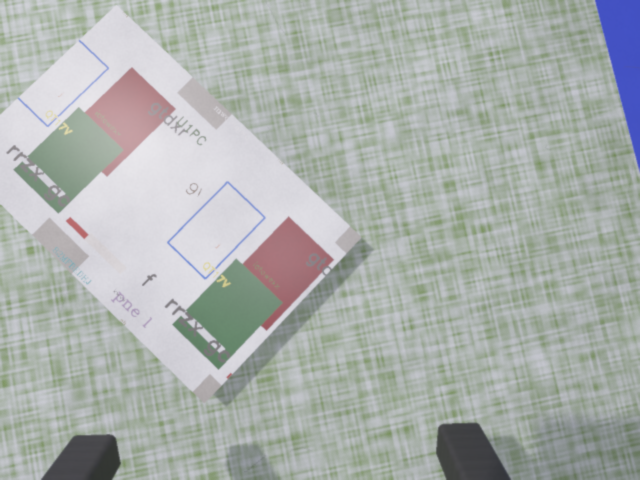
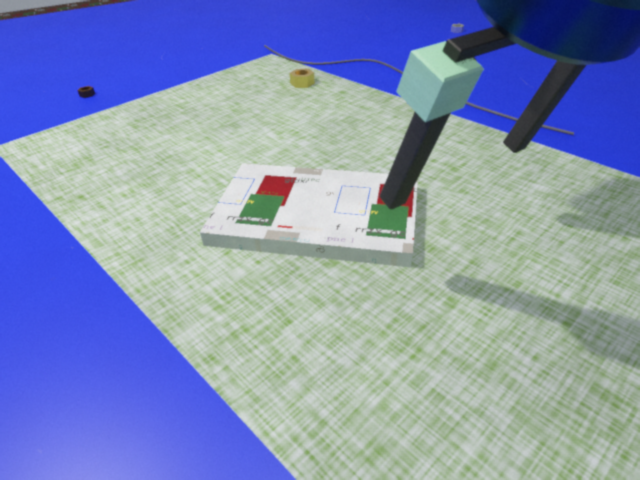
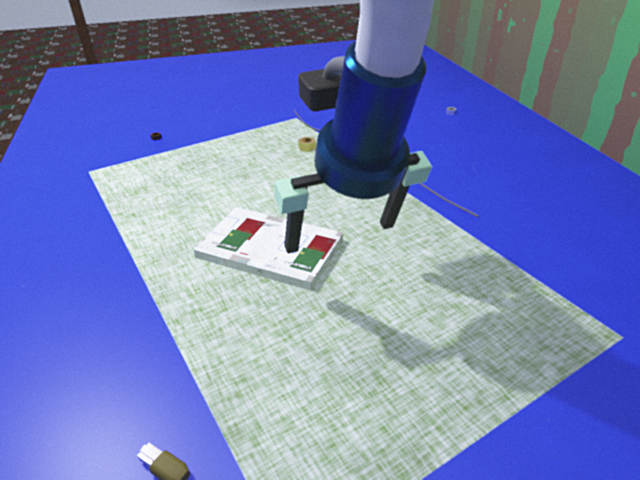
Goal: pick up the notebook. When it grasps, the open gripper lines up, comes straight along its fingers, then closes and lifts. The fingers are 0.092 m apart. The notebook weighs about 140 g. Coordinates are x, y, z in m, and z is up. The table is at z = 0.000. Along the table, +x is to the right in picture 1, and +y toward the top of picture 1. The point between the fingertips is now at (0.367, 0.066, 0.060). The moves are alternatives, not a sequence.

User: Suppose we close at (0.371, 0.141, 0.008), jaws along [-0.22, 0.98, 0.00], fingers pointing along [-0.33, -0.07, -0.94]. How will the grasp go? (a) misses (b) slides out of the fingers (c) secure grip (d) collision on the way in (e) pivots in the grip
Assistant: b

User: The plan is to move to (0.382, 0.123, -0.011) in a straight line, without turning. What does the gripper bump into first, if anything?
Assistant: The notebook

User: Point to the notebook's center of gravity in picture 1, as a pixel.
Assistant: (164, 200)

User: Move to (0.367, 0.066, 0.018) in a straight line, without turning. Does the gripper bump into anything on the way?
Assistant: No
